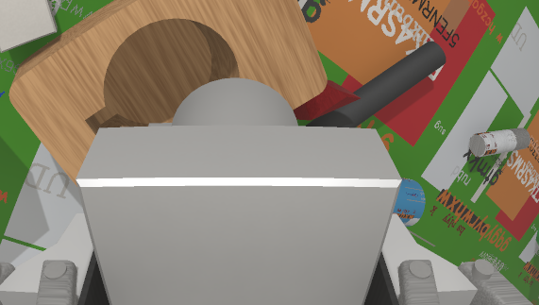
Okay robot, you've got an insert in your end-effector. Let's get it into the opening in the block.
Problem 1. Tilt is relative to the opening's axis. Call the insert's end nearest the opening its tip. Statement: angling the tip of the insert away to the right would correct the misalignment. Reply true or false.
false

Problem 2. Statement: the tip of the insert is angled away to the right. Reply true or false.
true

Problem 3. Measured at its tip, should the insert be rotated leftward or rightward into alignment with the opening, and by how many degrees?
Leftward, 20°

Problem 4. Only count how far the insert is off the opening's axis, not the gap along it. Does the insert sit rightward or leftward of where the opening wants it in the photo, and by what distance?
Rightward, 16.9 mm

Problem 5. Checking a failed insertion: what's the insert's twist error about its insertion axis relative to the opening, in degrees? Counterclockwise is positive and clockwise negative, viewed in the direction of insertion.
-25°

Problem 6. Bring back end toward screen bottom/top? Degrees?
Toward screen top, 8°

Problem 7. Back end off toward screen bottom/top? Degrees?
Toward screen bottom, 8°

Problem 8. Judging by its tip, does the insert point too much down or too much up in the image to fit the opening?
up

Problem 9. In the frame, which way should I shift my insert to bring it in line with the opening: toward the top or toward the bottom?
top

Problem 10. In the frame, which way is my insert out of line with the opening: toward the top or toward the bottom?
bottom
